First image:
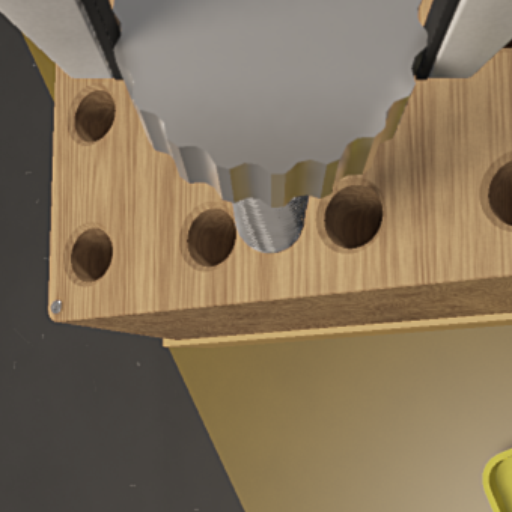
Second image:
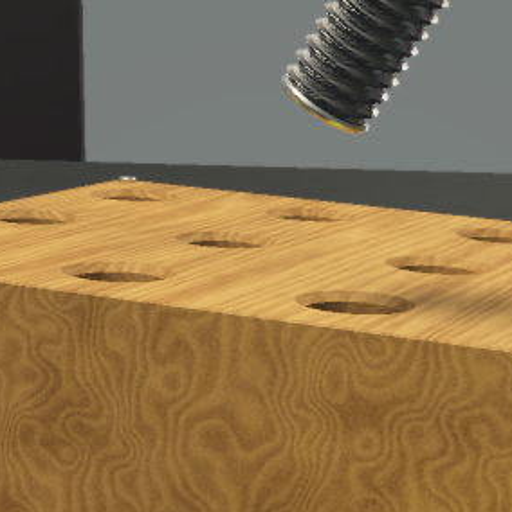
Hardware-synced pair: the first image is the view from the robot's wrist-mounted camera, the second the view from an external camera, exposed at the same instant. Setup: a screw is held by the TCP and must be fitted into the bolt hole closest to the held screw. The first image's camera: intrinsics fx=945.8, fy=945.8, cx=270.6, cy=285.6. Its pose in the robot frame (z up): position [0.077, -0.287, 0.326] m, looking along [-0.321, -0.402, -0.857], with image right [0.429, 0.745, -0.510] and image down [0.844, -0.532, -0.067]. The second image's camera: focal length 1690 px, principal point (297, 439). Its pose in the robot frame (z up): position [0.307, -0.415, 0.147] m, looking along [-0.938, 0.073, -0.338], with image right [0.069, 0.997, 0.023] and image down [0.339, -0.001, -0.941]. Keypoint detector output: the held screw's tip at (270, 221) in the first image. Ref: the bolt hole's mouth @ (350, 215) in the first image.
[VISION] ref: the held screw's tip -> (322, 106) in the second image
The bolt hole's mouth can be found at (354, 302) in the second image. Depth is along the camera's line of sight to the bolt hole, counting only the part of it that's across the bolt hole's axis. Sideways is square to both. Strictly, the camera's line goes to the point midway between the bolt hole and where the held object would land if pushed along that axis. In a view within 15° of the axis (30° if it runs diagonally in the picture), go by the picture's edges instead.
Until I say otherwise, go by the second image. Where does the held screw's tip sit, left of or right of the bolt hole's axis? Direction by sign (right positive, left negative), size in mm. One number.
-9
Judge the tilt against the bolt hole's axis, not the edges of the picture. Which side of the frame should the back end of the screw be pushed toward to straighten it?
Left
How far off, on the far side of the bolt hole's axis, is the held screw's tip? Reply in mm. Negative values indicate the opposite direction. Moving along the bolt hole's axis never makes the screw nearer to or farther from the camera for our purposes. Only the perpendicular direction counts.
-6
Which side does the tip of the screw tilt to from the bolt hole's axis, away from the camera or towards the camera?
Away
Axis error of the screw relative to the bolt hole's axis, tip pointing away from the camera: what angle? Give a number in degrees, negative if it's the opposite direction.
12
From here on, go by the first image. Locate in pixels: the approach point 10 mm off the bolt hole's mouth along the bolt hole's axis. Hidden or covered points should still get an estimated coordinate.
(336, 208)
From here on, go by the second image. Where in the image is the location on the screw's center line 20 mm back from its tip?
(377, 19)
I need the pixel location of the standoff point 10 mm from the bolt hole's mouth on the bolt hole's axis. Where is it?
(357, 254)
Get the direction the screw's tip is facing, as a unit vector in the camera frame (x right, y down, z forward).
[-0.52, 0.75, 0.42]
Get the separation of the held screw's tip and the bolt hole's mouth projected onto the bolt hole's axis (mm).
40 mm
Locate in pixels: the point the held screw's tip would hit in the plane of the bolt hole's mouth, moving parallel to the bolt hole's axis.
(311, 305)
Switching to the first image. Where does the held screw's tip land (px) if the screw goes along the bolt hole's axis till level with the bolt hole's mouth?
(334, 245)
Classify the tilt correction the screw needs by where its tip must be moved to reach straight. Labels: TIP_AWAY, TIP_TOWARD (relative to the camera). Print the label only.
TIP_TOWARD
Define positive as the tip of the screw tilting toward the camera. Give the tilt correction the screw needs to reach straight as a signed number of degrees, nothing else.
28
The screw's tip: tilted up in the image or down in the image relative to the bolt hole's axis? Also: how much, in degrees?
Down, 14 deg
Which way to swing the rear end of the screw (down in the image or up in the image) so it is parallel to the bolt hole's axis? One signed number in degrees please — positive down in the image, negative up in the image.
14
